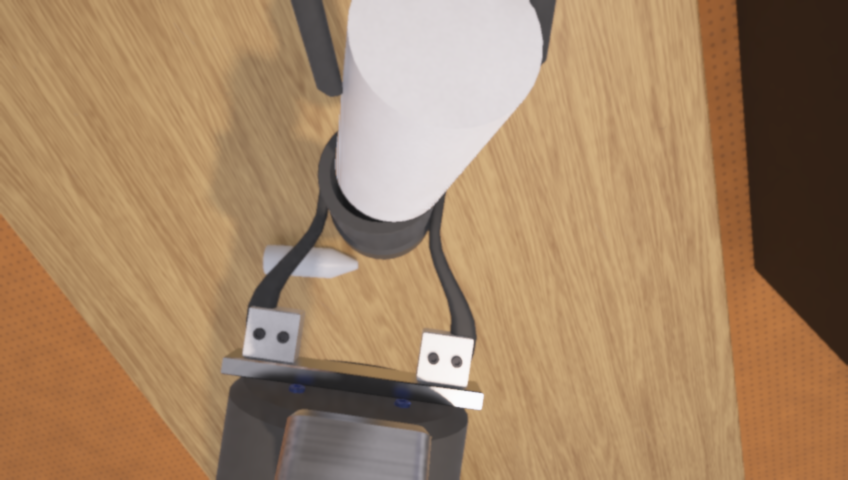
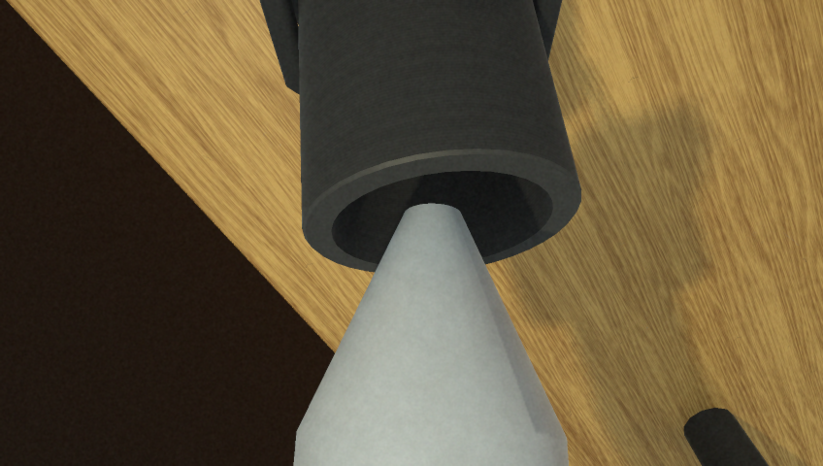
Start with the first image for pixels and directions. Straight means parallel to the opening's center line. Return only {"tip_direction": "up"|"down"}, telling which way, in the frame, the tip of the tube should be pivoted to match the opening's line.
{"tip_direction": "up"}
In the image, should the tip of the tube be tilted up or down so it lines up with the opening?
up
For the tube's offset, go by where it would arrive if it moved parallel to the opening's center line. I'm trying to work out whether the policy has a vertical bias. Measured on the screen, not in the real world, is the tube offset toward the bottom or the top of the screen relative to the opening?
Bottom
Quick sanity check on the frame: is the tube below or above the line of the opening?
Below
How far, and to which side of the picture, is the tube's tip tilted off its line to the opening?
7° to the left
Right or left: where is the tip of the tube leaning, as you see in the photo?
left
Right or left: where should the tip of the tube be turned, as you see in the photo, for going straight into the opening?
right
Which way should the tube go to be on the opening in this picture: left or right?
left
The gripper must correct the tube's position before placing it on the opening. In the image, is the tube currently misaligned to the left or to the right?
To the right
